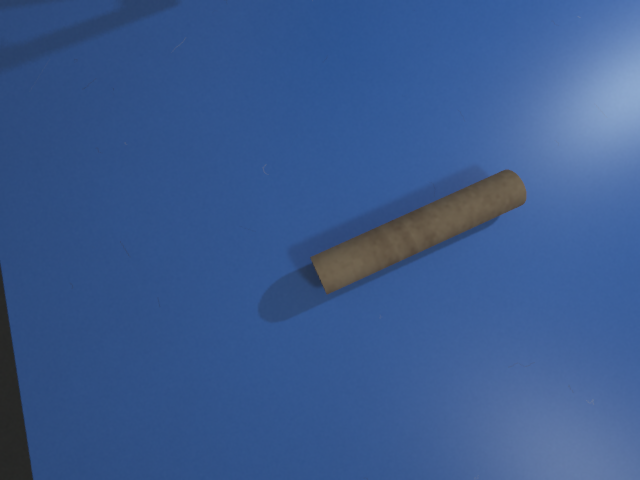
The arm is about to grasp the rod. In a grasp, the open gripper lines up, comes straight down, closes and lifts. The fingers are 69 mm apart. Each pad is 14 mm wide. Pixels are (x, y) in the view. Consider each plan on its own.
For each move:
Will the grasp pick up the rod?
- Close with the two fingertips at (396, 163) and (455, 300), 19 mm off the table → No
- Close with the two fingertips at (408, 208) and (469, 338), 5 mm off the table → Yes
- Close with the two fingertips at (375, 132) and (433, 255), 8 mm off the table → Yes
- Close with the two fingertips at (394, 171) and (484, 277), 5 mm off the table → Yes
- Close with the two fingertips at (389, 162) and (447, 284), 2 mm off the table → Yes
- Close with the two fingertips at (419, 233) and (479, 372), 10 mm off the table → No
